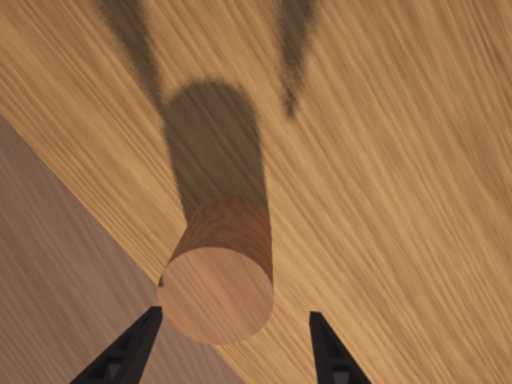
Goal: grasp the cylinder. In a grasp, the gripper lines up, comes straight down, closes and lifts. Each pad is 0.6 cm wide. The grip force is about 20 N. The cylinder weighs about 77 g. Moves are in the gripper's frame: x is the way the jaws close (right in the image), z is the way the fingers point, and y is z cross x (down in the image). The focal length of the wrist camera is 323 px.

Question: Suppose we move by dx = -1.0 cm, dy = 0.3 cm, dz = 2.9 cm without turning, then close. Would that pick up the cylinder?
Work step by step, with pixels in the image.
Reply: Open fingertips: (160, 276) and (280, 280)
Their height above the table: 4.3 cm
Way in: clear.
The fingers overlap it by 2.1 cm from their tips.
Width at the pads: 5.0 cm
Once gripped, the pads press on it head-on.
Weight: about 77 g
Center of mass: (224, 260), 0.4 cm horizontally from the middle of where it's gripped
The pads can hold that.
Answer: Yes.

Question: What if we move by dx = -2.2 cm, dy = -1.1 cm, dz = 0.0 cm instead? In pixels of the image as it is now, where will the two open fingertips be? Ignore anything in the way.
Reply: (105, 288) and (254, 293)
